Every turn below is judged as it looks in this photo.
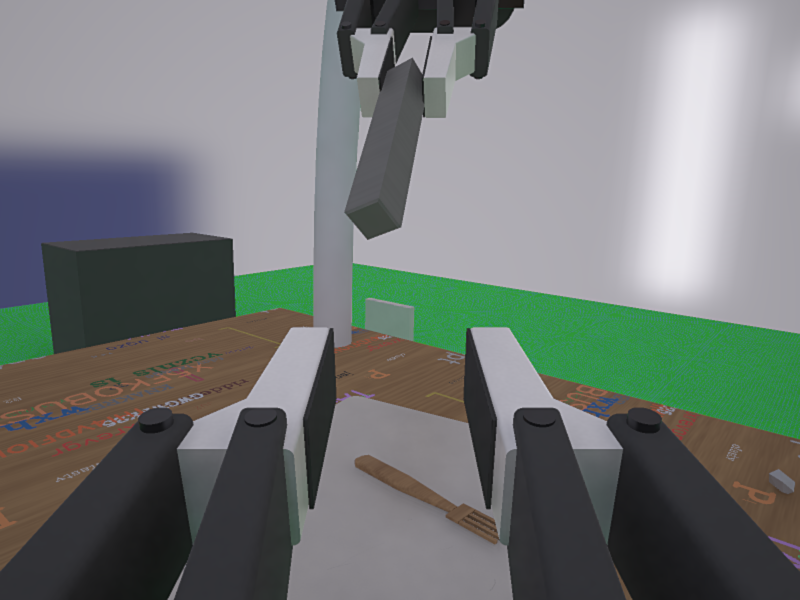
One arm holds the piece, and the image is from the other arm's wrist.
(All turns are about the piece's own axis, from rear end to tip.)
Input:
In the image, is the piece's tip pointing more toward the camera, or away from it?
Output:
toward

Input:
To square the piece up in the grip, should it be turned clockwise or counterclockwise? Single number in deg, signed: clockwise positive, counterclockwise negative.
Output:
28

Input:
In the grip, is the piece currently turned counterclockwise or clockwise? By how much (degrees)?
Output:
28° counterclockwise
